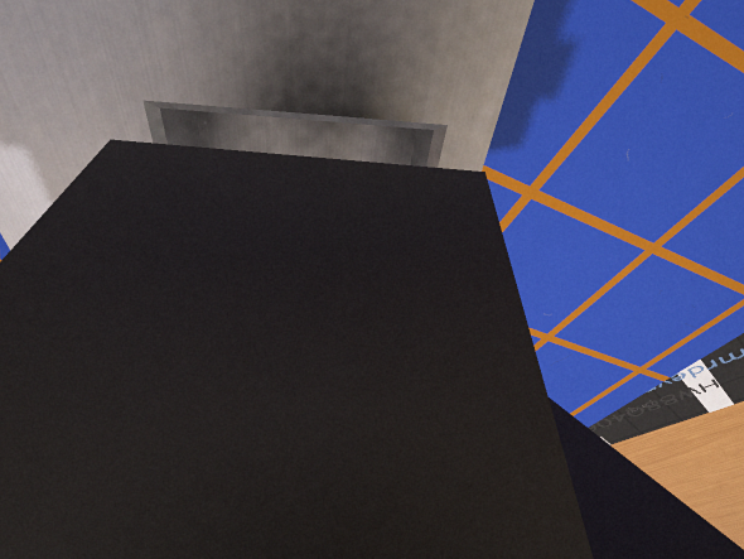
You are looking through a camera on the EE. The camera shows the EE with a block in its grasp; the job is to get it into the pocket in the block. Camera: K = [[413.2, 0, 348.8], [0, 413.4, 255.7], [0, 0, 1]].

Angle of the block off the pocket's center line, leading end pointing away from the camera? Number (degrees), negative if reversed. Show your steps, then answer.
If it were straight, the block would be seen about 43° from end-on
It's seen about 50° from end-on
Its rear end leans 50 - 43 = 7° away from the camera, so its leading end points towards the camera
=> -7

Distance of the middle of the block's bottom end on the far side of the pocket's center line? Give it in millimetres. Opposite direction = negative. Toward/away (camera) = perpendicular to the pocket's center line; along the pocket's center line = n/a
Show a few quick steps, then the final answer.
Leading end at (302, 278), pocket at (297, 234)
Gap along the axis ≈ 20.7 mm
Pushed straight in, it lands at (311, 216)
Its miss has a component of 20.6 px towards the camera
Scale that way ≈ 3.49 px/mm
Offset = 20.6 / 3.49 = 5.9 mm
=> -5.9

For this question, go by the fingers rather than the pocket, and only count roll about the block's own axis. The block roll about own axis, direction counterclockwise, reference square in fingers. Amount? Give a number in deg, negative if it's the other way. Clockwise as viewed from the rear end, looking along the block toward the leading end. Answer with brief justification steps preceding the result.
Across its leading end, its midline runs from (161, 265) to (443, 290)
Square in the fingers, that would run from (161, 265) to (443, 290)
So it's rolled about 0°
=> 0

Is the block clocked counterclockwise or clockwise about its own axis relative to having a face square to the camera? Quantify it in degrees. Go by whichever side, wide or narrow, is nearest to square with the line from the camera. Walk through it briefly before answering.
Across its leading end, its midline runs from (161, 265) to (443, 290)
Square to the camera, that would run from (157, 250) to (437, 303)
So it's rolled about 9° counterclockwise
=> Counterclockwise, 9 degrees
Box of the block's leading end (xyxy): [110, 138, 485, 362]
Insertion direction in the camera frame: [0.02, -0.64, 0.77]
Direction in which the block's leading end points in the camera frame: [0.07, -0.72, 0.69]
